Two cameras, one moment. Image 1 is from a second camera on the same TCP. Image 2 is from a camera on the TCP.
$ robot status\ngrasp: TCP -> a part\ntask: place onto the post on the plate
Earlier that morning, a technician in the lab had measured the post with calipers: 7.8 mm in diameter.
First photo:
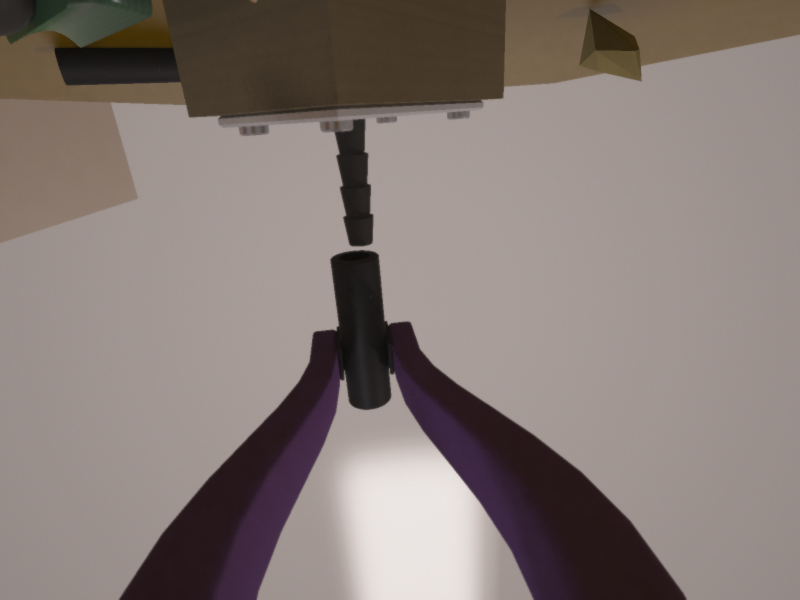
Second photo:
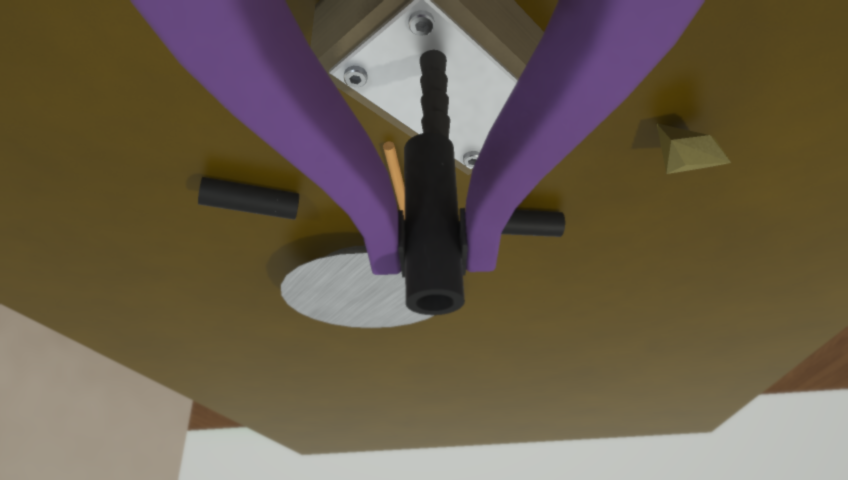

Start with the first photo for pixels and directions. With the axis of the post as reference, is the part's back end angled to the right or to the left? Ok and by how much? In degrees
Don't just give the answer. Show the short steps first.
Leading end at [354, 256]
30 mm back along its center line: [365, 357]
If it were straight, that would be at [365, 356]
The difference has a component of 0.4 px to the right
At about 3.51 px/mm, that's 0.4 / 3.51 = 0.1 mm
Its back end leans asin(0.1 / 30) = 0° that way
So: 0°
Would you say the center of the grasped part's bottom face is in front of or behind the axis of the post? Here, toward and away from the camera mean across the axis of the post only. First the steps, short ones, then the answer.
The first photo: leading end at [354, 256], post at [361, 243]
The second photo: leading end at [428, 148], post at [436, 142]
Let g be the gap along the axis, d the offset away from the first photo's camera, and s the offset to the right in the first photo
s ≈ -2.0 mm
In the first photo it looks 3.2 mm out along the axis: 0.97 g - 0.26 d = 3.2
In the second photo it looks 1.6 mm out along the axis: 0.76 g + 0.65 d + 0.01 s = 1.6
Solving: g = 3.0 mm, d = -1.0 mm
So: in front
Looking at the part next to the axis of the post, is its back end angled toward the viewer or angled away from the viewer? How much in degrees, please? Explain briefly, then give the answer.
Leading end at [354, 256]
30 mm back along its center line: [365, 357]
If it were straight, that would be at [365, 356]
The difference has a component of 1.3 px toward the viewer
At about 1.74 px/mm, that's 1.3 / 1.74 = 0.7 mm
Its back end leans asin(0.7 / 30) = 1° that way, so its leading end points away from the viewer
So: toward, 1°
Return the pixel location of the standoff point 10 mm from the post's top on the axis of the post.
[364, 279]
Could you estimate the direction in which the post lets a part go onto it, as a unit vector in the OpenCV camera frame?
[-0.06, -0.92, -0.39]
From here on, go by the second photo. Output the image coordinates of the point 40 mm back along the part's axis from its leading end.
[434, 289]
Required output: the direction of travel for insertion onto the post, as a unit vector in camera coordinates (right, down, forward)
[-0.02, -0.86, 0.51]
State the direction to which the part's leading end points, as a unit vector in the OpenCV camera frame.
[-0.03, -0.85, 0.53]
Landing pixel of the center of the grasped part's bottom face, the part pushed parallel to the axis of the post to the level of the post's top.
[428, 139]
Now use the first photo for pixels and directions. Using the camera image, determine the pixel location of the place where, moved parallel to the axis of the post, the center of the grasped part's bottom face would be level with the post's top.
[353, 245]
